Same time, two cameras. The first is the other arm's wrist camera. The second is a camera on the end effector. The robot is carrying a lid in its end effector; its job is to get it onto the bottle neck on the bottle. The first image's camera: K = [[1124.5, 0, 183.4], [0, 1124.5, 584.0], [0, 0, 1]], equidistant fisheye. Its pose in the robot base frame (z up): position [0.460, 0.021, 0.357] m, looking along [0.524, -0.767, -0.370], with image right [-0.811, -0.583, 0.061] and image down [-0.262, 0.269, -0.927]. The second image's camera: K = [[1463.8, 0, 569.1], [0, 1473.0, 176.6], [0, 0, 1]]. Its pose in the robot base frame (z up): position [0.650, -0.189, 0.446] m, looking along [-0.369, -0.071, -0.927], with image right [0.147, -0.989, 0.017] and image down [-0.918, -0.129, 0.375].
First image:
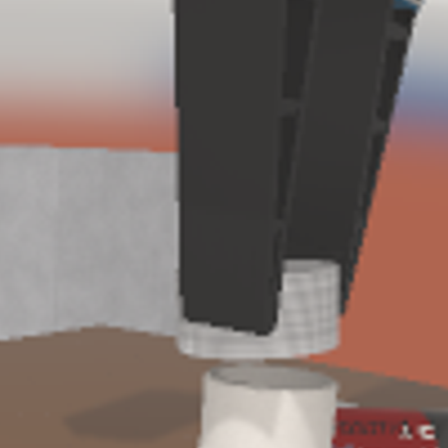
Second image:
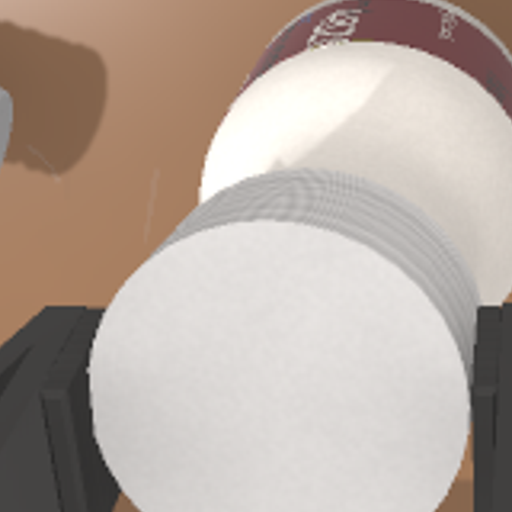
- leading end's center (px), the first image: x=258, y=345
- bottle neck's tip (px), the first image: x=271, y=376
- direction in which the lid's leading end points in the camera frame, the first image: [0.05, 0.93, 0.37]
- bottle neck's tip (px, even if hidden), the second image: x=335, y=330
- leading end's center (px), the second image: x=316, y=332
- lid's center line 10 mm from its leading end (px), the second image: x=294, y=374
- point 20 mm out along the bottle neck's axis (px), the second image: x=305, y=436
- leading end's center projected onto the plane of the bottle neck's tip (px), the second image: x=325, y=303
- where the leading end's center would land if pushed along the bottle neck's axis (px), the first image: x=256, y=374
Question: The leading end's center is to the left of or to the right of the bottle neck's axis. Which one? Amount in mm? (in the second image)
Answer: 1.7 mm left
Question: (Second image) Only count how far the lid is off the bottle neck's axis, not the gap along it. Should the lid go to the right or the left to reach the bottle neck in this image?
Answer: The right
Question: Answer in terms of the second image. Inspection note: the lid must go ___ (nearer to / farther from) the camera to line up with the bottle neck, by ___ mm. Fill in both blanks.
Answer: Farther from, 2.6 mm
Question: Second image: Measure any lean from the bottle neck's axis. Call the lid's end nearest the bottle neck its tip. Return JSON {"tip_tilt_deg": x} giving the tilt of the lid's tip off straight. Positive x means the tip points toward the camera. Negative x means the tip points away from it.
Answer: {"tip_tilt_deg": -5}
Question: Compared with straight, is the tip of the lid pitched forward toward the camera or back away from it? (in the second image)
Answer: The tip is pitched back away from the camera.
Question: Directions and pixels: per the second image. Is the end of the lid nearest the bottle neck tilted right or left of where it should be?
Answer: right
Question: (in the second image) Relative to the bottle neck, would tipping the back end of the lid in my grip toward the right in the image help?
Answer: Yes
